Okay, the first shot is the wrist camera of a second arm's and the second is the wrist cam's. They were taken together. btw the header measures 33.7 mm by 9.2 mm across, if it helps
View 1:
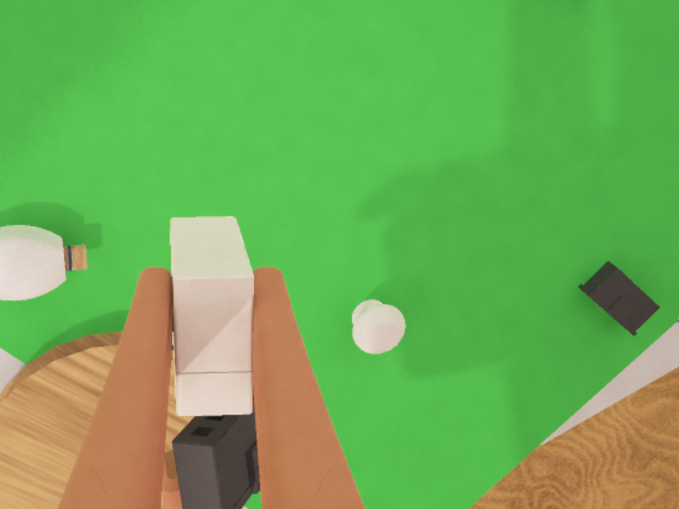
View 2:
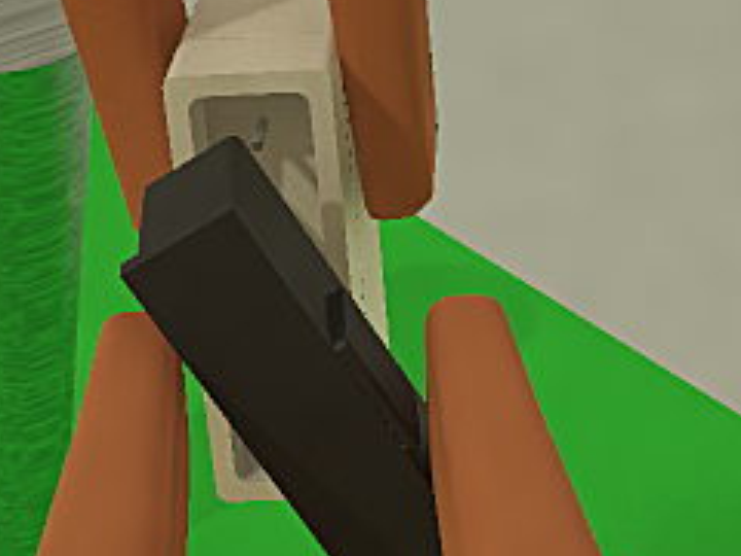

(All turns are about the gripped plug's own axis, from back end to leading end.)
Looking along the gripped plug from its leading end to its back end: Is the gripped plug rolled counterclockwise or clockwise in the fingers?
Clockwise
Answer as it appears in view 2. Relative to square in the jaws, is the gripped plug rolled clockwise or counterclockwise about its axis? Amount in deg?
Counterclockwise, 30.0°
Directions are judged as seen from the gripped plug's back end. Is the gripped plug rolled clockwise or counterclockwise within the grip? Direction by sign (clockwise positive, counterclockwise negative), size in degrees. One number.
-30.0
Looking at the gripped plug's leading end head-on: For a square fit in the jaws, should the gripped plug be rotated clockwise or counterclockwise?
Counterclockwise
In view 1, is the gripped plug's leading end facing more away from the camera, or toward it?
Toward
